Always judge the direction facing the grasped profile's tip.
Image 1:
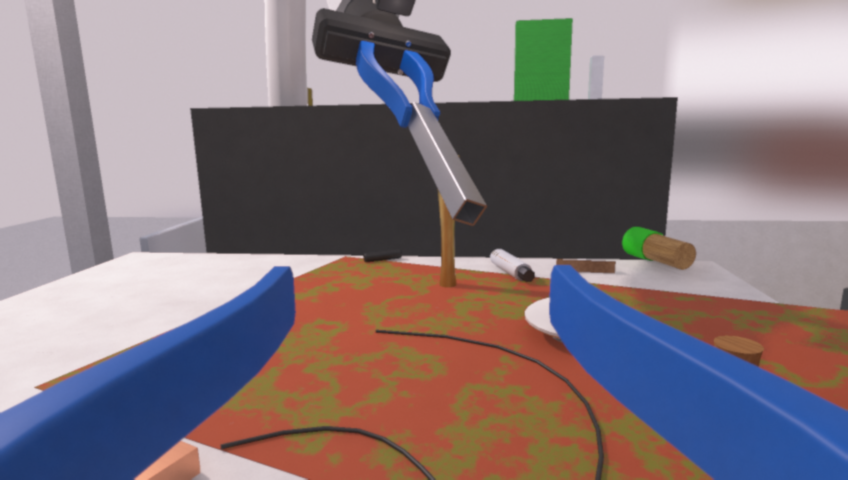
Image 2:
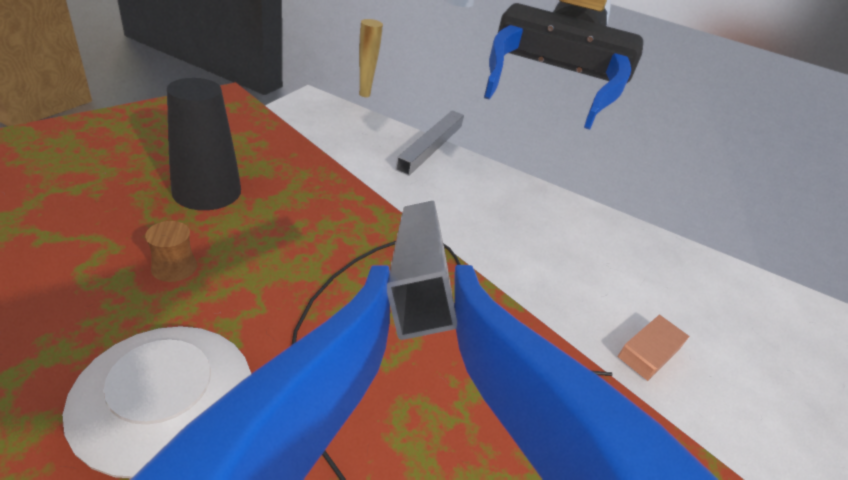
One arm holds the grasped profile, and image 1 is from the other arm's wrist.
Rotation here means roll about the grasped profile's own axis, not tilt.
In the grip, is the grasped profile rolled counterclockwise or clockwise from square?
clockwise
